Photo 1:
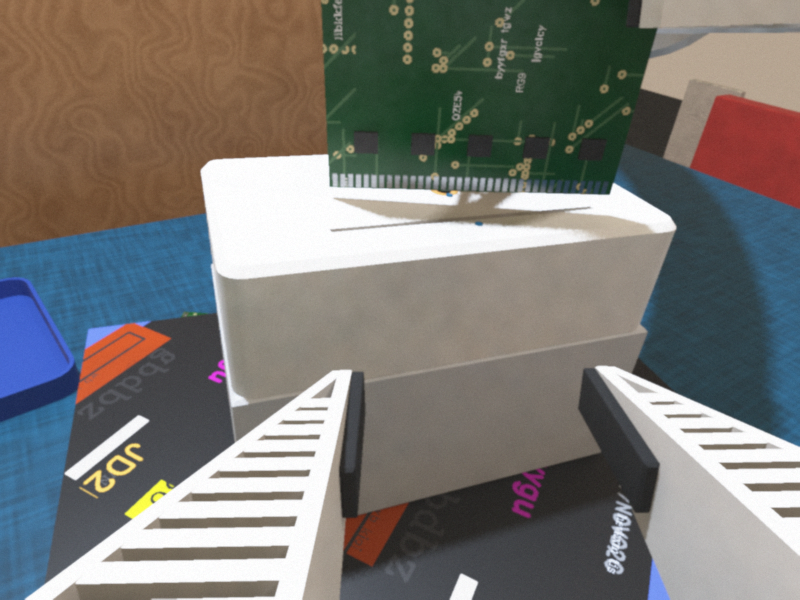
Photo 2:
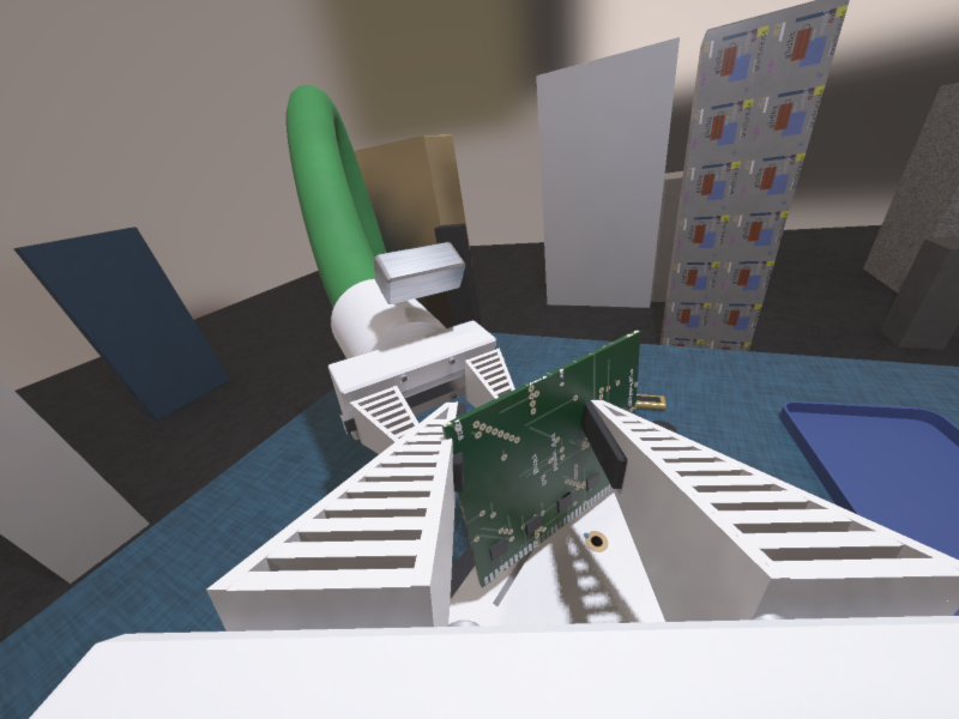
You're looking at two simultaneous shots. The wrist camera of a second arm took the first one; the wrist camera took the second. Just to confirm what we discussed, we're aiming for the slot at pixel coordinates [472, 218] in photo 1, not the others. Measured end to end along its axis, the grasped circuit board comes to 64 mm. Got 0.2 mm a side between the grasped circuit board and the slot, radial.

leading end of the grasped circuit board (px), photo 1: [470, 190]
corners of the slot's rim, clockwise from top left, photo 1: [333, 228], [587, 206], [591, 209], [335, 232]
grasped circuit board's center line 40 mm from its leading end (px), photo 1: [490, 23]
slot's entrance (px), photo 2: [550, 516]
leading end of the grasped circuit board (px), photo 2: [564, 523]
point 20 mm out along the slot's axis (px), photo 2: [548, 481]
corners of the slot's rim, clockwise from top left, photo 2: [585, 455], [590, 457], [499, 604], [494, 600]
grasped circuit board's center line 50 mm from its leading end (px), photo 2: [558, 410]
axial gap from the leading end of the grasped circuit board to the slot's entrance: 4.4 mm
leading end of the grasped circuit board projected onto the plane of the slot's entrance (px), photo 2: [564, 530]
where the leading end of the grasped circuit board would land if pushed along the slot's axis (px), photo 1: [467, 206]
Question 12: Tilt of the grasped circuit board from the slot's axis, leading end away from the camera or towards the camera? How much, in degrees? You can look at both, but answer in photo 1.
away, 4 deg
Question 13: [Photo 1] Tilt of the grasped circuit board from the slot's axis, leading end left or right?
right
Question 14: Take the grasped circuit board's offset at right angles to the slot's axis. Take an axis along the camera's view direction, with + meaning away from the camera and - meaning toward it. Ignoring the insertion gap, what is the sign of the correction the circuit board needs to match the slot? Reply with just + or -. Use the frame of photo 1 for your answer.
-
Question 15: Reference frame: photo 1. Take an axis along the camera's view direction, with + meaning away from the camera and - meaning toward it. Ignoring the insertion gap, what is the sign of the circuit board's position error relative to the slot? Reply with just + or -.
+
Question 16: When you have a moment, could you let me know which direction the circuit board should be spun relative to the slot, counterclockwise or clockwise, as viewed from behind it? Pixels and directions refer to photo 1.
Counterclockwise
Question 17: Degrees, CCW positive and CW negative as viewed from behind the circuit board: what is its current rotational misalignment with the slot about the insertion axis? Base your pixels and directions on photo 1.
-19°
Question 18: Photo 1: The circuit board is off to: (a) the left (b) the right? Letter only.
a
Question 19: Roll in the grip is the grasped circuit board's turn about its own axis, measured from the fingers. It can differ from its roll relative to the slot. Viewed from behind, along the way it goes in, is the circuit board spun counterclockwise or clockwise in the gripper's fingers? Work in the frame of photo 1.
counterclockwise
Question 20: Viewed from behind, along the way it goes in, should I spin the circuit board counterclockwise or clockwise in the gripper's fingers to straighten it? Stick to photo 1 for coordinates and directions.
clockwise
